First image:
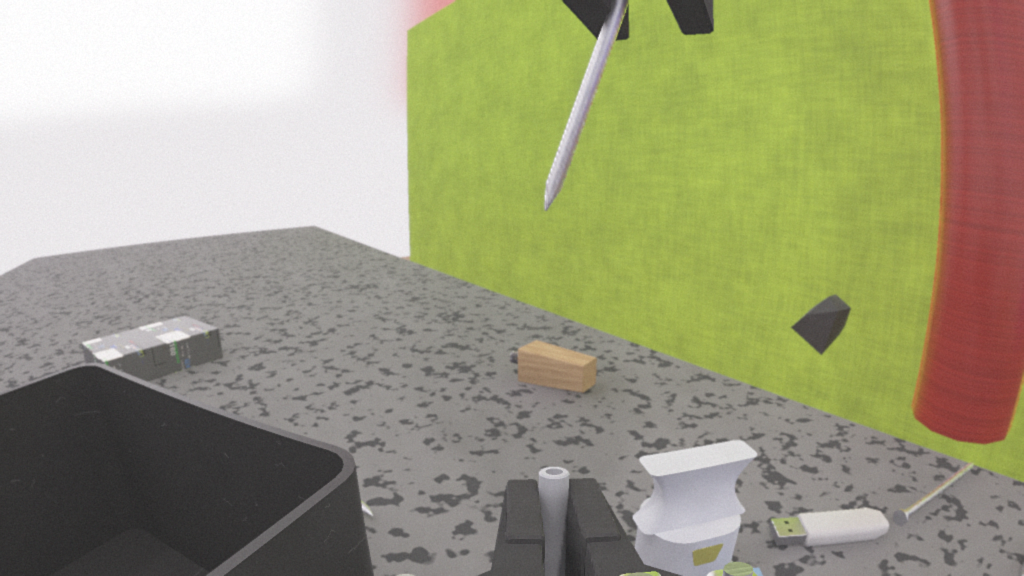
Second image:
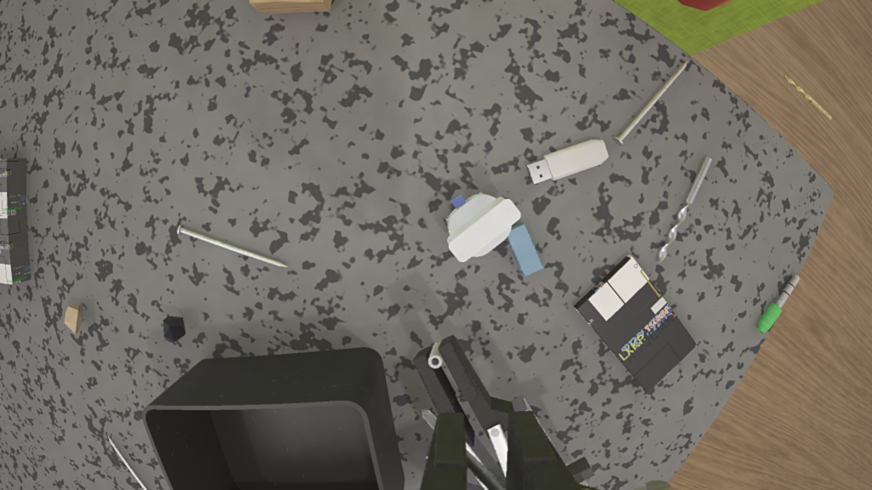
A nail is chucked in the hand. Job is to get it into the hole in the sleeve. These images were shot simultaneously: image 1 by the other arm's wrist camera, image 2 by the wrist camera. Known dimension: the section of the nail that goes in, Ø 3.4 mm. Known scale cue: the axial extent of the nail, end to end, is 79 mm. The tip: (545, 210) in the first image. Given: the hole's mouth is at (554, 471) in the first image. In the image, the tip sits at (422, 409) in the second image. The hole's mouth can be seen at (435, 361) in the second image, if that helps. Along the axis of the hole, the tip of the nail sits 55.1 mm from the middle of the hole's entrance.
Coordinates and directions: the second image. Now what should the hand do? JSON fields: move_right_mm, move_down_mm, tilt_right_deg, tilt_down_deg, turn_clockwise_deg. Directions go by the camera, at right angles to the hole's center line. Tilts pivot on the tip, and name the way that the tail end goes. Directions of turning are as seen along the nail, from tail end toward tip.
{"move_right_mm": 0.8, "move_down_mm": -4.4, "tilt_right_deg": -21, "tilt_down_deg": 1, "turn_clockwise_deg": 0}
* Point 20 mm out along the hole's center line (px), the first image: (556, 382)
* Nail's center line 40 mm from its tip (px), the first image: (611, 26)
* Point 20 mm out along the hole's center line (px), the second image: (432, 372)
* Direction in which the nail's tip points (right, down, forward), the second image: [-0.30, 0.03, 0.95]
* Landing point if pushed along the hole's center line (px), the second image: (433, 370)
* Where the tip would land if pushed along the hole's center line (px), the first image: (542, 477)
